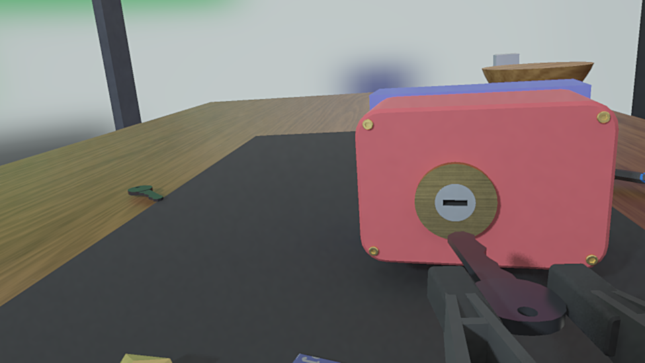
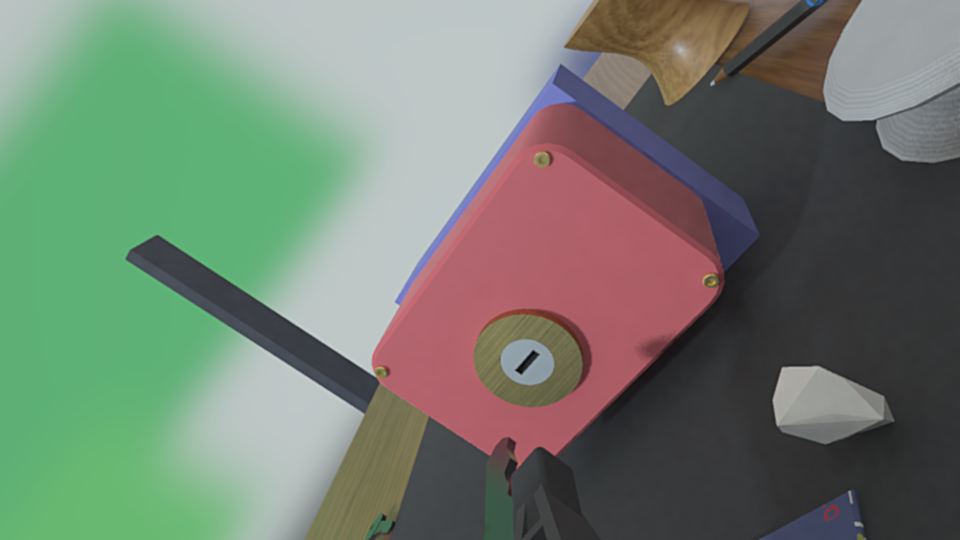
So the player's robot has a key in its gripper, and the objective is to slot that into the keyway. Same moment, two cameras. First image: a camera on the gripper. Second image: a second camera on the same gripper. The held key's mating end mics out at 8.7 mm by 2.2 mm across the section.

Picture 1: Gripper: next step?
Tilt the key's rear end 16° left, pivoting on its tip. Turn it 3° counterclockwise, as seen from its rear end. Move the key 1.3 mm left and 2.4 mm to the far side. Then push it straight in.
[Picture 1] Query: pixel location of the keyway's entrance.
[455, 202]
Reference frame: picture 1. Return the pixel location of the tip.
[459, 234]
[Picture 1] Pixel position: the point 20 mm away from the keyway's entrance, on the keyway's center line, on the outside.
[455, 221]
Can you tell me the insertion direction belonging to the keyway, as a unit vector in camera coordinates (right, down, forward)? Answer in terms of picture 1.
[0.26, -0.27, 0.93]
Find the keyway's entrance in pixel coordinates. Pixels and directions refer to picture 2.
[527, 362]
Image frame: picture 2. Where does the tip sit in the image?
[502, 444]
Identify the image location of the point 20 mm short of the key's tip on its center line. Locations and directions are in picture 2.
[503, 491]
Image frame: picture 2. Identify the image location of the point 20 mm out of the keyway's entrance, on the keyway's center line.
[518, 406]
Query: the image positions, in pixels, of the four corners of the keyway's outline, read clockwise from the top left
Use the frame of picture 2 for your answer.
[533, 349], [540, 354], [521, 375], [514, 370]
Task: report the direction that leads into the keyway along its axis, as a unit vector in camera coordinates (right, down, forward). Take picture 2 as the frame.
[0.17, -0.43, 0.89]
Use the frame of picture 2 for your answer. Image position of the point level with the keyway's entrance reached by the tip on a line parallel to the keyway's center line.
[522, 354]
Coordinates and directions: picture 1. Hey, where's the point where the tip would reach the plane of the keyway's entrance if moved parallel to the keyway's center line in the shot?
[458, 196]
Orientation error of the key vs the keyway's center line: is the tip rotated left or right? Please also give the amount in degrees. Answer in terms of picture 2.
6° left
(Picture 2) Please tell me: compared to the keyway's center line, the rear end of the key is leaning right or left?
right
